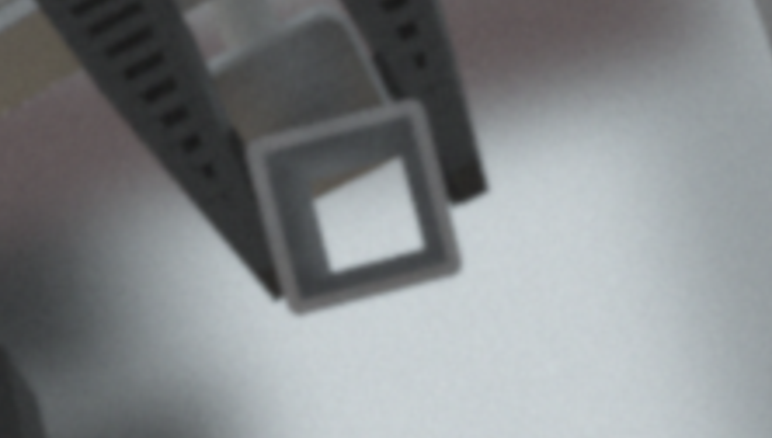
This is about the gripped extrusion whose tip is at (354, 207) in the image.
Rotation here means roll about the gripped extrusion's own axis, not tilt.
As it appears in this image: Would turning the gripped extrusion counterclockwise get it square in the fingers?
Yes
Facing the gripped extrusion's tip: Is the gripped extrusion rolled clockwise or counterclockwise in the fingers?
Clockwise
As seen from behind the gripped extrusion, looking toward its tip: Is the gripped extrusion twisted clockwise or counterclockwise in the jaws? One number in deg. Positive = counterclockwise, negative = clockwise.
+12.9
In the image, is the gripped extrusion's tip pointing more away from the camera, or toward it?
Toward
